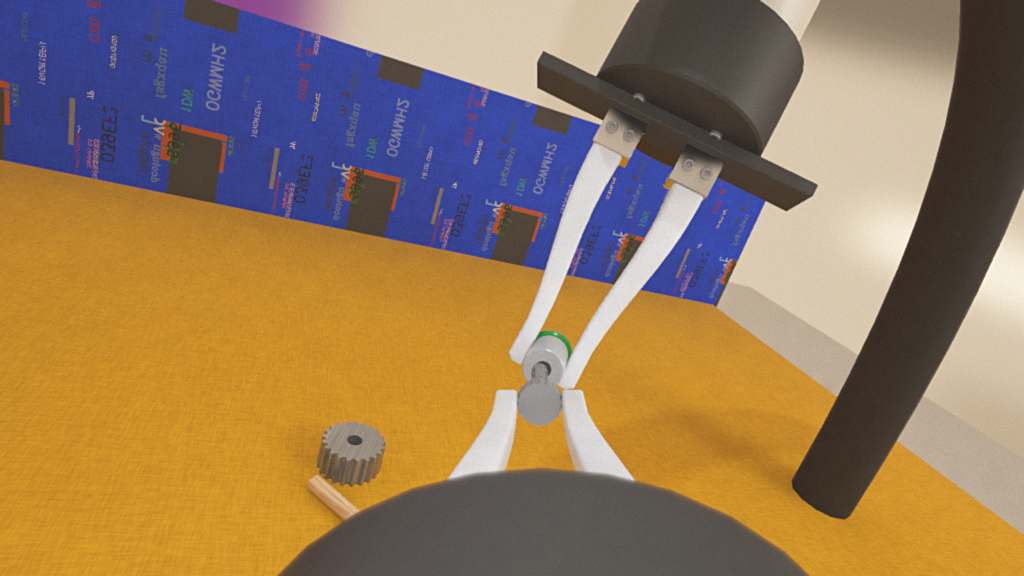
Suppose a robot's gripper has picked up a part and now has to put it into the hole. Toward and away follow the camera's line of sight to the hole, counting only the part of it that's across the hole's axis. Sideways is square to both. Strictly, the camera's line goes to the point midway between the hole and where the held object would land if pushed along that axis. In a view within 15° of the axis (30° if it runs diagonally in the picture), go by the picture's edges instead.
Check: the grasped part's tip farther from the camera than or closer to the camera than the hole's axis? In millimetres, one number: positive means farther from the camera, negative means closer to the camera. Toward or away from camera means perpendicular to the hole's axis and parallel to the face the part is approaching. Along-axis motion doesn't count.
0.6
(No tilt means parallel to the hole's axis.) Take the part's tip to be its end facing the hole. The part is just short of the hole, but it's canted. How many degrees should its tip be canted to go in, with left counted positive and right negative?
-7°
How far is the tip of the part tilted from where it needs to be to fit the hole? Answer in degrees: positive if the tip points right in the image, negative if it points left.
-7°
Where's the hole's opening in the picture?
[542, 369]
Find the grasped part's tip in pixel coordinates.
[539, 370]
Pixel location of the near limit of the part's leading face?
[542, 363]
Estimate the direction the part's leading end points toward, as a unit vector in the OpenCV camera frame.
[0.05, -0.17, 0.98]
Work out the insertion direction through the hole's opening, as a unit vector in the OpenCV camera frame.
[0.17, -0.15, 0.97]
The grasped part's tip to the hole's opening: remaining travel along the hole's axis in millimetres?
1.1 mm
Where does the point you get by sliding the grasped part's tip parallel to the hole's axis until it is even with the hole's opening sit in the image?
[539, 369]
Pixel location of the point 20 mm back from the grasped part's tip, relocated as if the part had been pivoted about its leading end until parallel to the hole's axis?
[531, 388]
